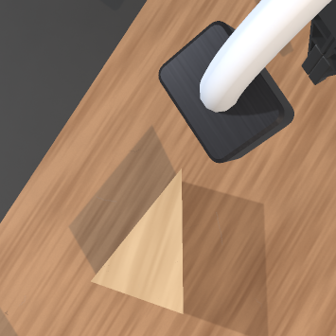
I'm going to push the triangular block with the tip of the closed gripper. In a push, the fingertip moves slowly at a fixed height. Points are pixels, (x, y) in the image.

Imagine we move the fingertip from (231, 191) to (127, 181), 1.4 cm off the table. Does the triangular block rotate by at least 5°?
Yes
